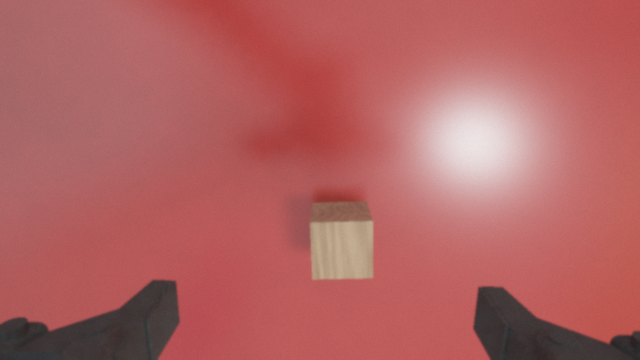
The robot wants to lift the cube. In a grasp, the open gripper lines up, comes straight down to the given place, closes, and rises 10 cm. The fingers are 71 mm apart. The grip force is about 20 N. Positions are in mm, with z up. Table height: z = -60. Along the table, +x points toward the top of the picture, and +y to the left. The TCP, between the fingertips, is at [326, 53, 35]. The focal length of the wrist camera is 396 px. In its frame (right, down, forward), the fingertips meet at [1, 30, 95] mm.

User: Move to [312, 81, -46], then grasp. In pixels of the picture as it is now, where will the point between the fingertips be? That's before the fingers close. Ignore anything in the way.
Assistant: [265, 231]

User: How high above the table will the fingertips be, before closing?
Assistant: 14 mm

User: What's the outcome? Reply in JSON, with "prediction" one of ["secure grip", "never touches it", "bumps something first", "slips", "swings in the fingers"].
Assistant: {"prediction": "bumps something first"}
